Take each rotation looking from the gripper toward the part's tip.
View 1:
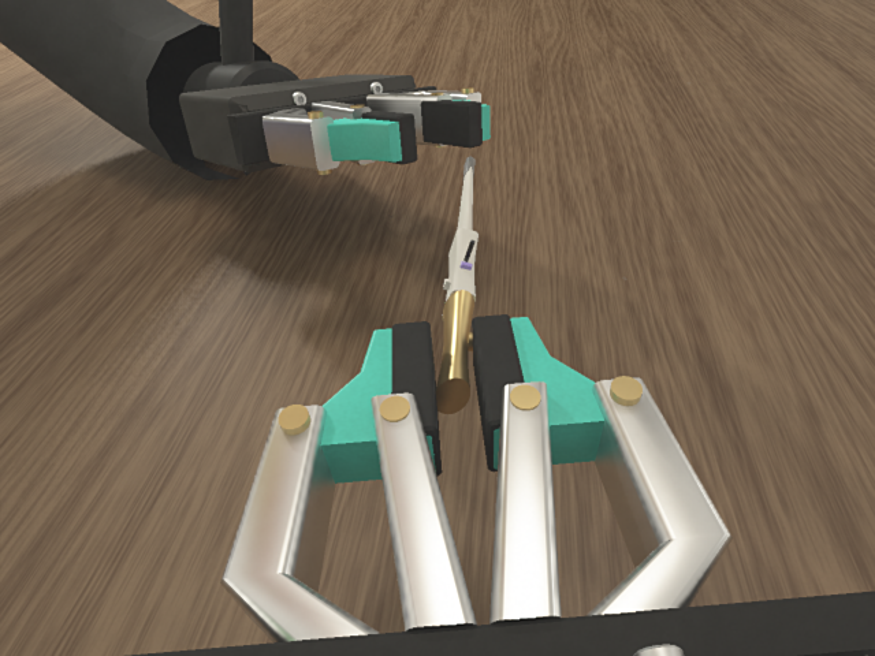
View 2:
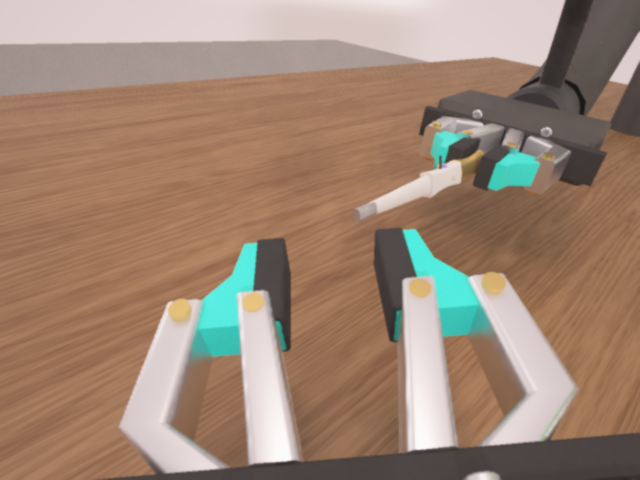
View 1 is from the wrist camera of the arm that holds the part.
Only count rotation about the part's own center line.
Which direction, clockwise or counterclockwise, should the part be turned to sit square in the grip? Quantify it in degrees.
18° counterclockwise
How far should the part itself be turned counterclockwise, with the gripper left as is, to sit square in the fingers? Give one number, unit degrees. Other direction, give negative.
+18
